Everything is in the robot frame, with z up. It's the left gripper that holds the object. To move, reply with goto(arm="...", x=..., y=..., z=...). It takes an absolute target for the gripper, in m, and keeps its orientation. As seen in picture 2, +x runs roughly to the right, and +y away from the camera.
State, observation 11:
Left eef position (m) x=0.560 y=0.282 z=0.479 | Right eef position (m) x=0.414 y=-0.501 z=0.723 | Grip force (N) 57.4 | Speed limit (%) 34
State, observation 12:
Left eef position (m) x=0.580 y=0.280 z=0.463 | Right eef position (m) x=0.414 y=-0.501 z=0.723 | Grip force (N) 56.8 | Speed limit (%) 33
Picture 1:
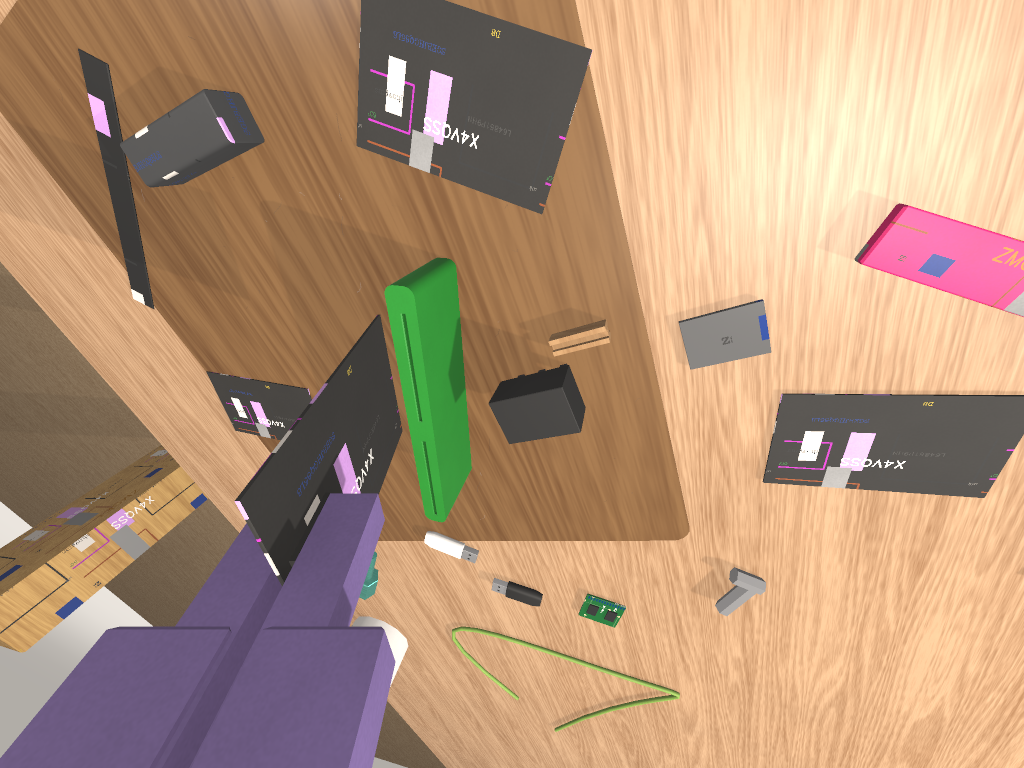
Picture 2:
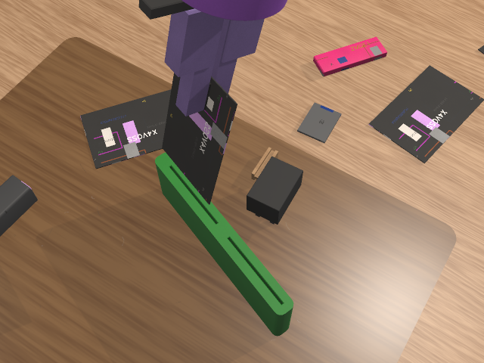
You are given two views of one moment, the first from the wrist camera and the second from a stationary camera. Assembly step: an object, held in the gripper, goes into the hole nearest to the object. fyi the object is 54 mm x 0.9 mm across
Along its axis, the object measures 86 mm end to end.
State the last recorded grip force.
56.8 N
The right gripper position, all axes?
x=0.414 y=-0.501 z=0.723
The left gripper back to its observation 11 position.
goto(arm="left", x=0.560, y=0.282, z=0.479)
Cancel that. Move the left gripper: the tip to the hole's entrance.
goto(arm="left", x=0.584, y=0.275, z=0.448)
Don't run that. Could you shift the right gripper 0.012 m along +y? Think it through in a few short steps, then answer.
Now at x=0.414 y=-0.501 z=0.723
Move by x=0.000 y=0.012 z=0.000
x: 0.414 + 0.000 = 0.414
y: -0.501 + 0.012 = -0.489
z: 0.723 + 0.000 = 0.723
=> goto(arm="right", x=0.414, y=-0.489, z=0.723)
